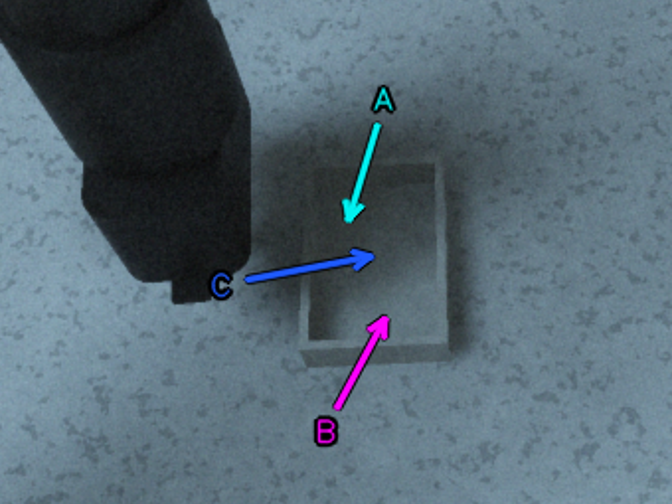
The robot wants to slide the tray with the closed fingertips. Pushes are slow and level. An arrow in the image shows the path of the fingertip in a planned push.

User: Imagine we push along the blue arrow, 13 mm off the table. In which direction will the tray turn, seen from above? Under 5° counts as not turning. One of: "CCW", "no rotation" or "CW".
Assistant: no rotation
